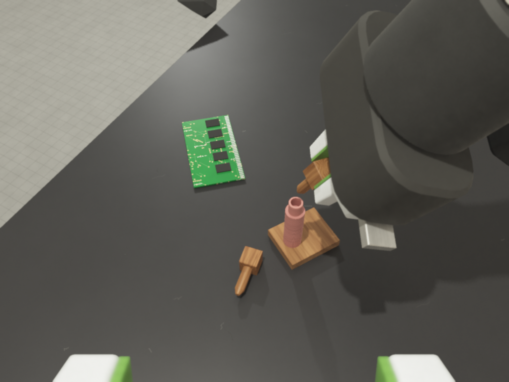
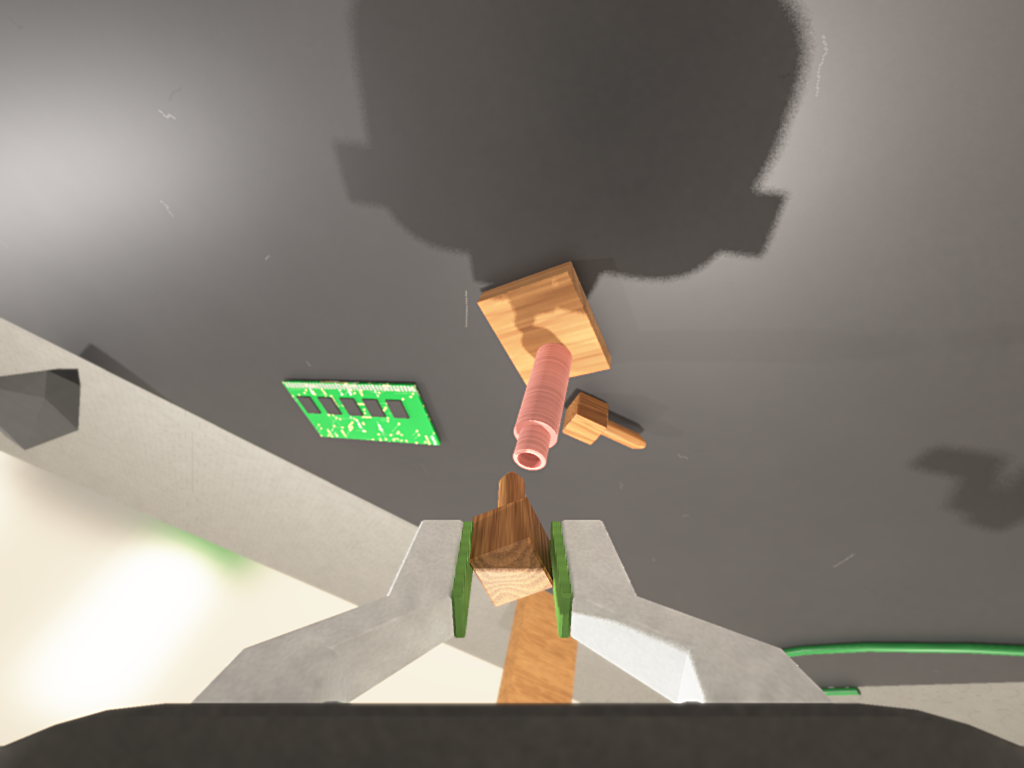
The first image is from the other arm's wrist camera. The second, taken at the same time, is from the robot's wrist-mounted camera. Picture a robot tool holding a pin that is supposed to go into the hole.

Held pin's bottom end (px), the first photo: (298, 191)
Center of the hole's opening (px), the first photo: (296, 202)
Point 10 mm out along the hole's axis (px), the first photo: (296, 193)
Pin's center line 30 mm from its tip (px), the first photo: (321, 172)
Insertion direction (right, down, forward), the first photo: [0.01, 0.60, 0.80]
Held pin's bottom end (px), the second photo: (511, 476)
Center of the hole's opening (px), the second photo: (529, 460)
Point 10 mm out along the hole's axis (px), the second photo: (522, 488)
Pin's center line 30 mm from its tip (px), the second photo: (511, 552)
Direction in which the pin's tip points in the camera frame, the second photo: [0.00, -0.34, 0.94]
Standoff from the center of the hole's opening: 7.7 mm
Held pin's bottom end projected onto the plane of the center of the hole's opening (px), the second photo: (517, 454)
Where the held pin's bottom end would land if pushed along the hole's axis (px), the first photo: (298, 198)

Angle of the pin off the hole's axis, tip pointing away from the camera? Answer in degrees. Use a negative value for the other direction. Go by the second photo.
25.4

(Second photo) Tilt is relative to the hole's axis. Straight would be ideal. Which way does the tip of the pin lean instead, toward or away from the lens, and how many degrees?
Away from the lens, 25.4°

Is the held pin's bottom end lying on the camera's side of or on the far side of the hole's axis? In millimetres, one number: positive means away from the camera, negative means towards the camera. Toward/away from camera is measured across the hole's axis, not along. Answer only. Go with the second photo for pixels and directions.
-1.2

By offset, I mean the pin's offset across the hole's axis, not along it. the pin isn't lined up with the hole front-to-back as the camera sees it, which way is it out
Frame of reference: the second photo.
forward, toward the camera

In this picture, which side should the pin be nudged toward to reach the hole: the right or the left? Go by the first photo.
It should be nudged toward the left.

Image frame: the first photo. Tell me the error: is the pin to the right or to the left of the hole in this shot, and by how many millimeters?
To the right, 1.1 millimeters
